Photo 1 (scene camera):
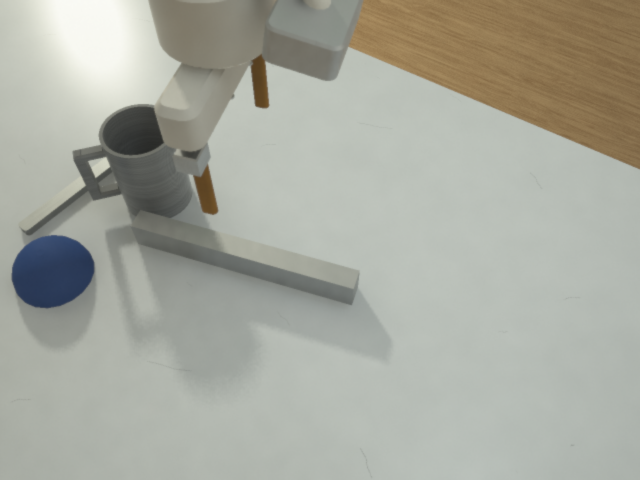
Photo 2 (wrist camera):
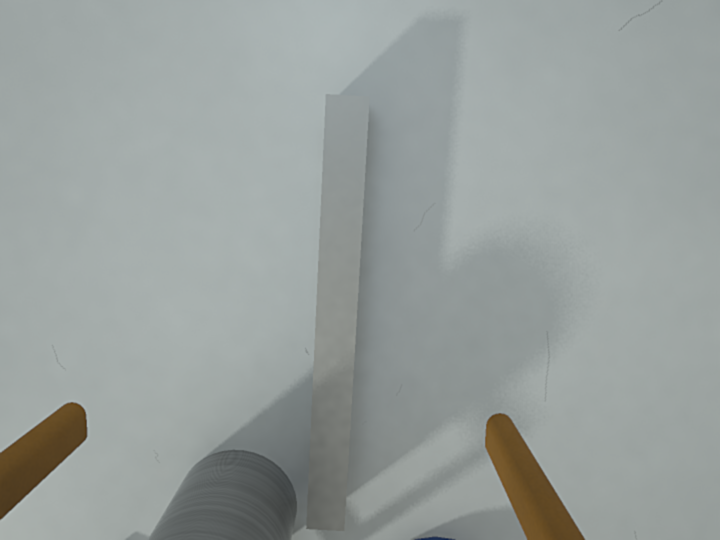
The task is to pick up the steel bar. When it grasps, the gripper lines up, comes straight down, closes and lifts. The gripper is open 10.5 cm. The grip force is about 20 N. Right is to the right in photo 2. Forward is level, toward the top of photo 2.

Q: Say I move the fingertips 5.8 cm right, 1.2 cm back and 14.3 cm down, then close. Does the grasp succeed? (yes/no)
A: no

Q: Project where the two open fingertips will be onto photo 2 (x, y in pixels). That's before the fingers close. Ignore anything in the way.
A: (335, 322) and (532, 327)
